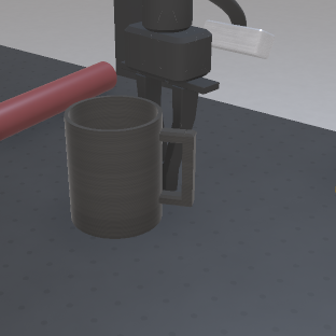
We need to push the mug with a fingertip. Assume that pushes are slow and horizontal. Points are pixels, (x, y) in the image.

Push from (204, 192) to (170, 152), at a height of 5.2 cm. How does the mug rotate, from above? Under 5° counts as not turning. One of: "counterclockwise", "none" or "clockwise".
counterclockwise
